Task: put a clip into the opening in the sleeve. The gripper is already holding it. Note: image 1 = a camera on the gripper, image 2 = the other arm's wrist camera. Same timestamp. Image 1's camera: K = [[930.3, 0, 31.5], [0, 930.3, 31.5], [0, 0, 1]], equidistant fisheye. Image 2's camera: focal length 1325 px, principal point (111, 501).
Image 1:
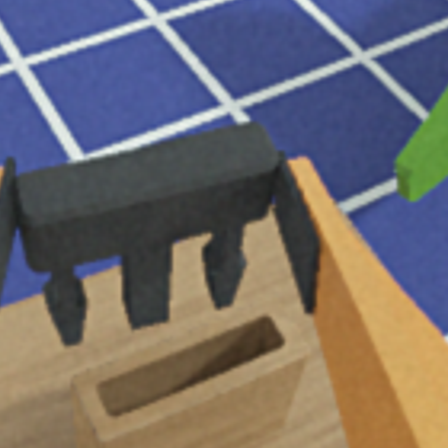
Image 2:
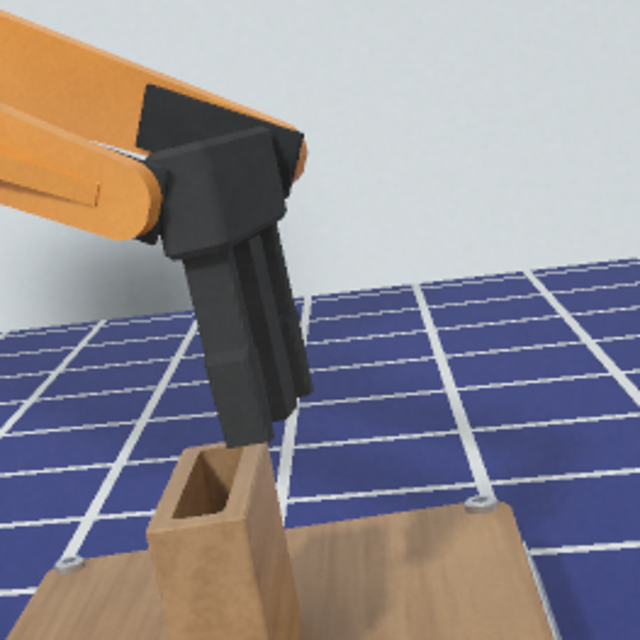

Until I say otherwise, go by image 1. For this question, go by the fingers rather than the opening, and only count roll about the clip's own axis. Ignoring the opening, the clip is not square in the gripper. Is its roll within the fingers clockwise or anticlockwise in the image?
Anticlockwise
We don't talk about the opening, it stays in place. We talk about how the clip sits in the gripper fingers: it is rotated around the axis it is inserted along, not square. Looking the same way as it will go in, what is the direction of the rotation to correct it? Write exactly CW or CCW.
CW
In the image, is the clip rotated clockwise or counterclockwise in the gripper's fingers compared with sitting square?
counterclockwise
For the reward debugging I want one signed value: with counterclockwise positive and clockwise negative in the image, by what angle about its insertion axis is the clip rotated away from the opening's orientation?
-9.2°
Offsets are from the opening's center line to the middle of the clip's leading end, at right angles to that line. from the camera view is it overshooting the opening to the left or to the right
to the left
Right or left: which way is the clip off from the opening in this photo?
It's off to the left.
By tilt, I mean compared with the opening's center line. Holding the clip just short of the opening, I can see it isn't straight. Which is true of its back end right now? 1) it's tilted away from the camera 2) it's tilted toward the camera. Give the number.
2
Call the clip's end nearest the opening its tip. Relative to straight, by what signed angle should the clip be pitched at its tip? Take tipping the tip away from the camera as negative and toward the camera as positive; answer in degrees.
+2.7°
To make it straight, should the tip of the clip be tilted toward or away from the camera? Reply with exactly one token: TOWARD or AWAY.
TOWARD
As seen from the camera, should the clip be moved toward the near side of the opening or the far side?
near
